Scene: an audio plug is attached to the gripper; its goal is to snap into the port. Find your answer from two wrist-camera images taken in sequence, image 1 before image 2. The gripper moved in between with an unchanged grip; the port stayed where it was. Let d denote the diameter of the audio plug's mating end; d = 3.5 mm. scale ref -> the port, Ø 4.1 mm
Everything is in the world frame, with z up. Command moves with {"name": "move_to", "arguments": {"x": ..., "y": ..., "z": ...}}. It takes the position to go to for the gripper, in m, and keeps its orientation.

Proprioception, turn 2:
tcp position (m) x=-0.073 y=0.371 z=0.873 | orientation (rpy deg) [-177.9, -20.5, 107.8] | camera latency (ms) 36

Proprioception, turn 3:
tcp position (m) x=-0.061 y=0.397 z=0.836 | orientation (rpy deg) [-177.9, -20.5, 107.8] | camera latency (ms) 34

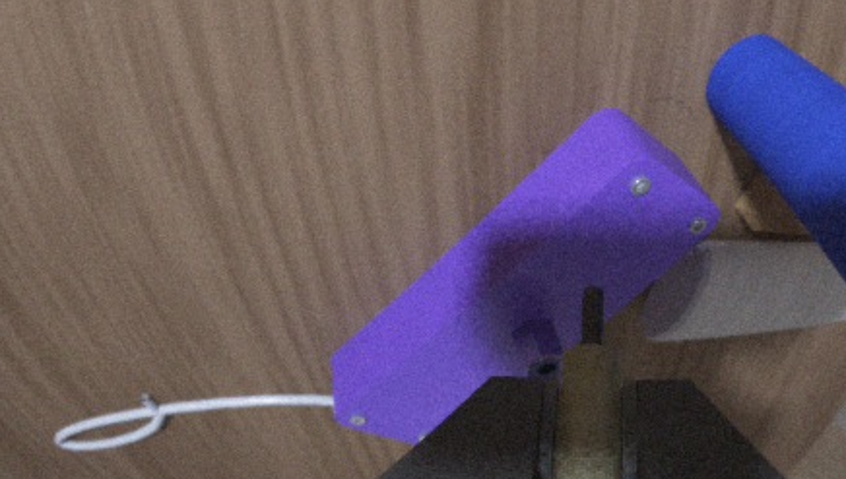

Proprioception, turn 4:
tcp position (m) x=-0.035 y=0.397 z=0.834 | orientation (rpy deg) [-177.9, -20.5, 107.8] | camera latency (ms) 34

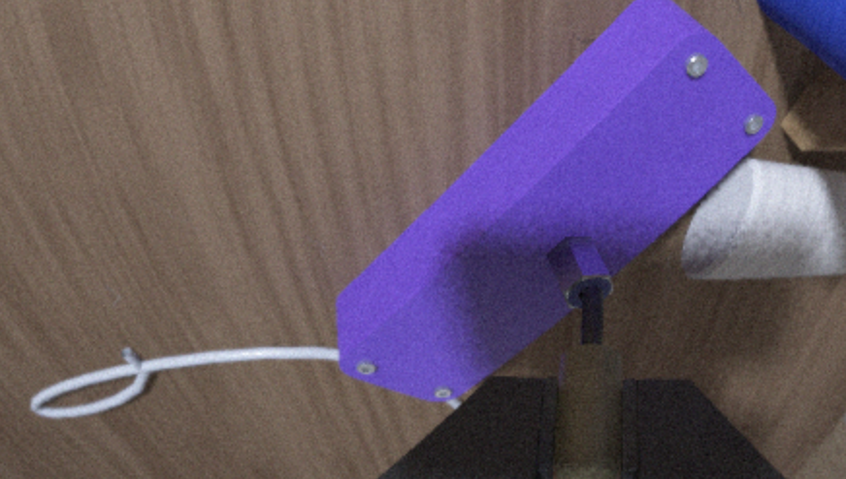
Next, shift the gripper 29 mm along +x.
{"name": "move_to", "arguments": {"x": -0.006, "y": 0.397, "z": 0.834}}
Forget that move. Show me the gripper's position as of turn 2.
x=-0.073 y=0.371 z=0.873
